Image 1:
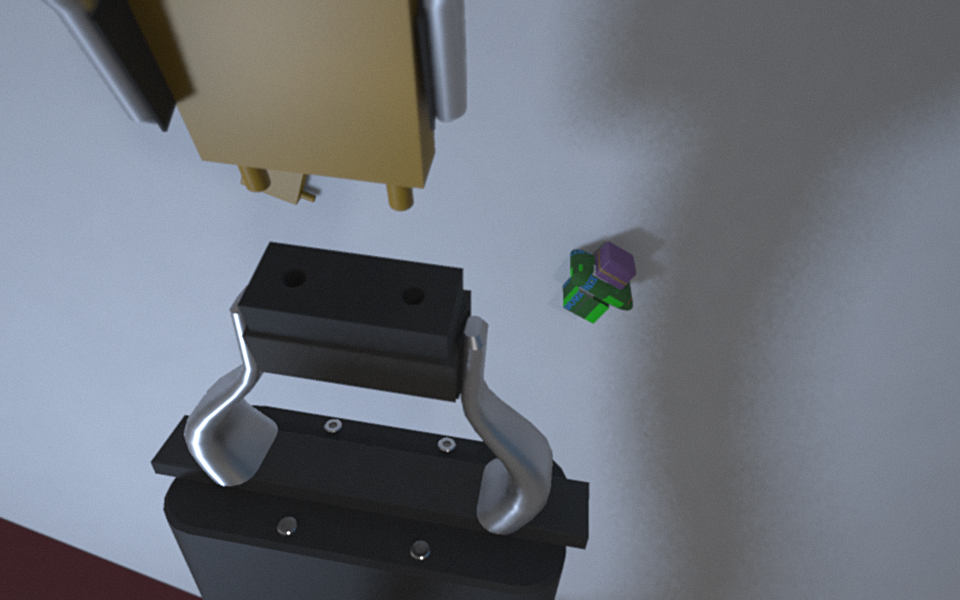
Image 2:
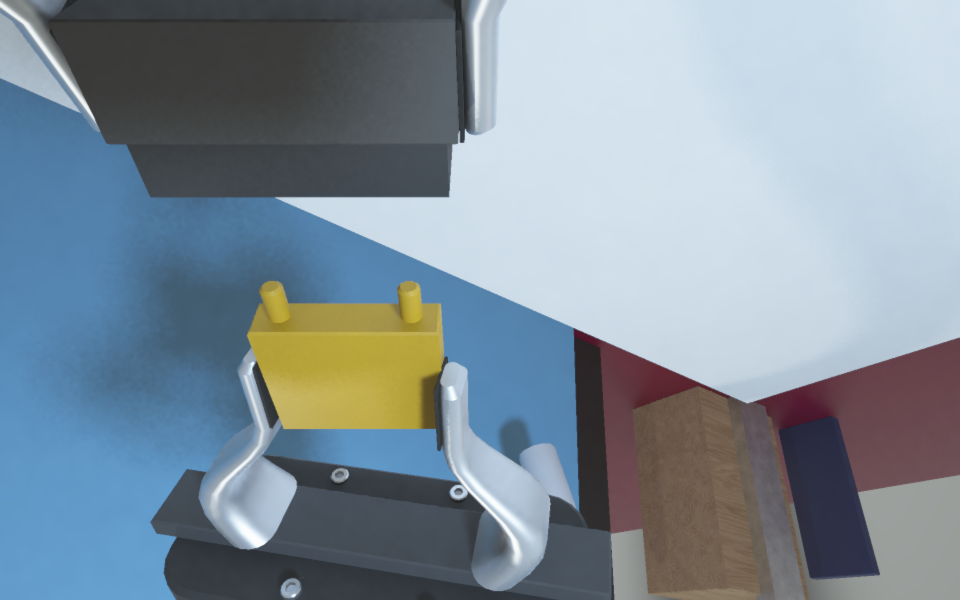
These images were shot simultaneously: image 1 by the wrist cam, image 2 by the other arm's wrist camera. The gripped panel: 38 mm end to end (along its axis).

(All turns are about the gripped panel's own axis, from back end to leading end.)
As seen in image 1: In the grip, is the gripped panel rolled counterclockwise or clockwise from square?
clockwise
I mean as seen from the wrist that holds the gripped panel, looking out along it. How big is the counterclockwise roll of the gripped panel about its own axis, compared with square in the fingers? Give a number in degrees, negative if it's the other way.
-9
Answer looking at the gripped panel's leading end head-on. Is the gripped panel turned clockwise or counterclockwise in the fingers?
counterclockwise
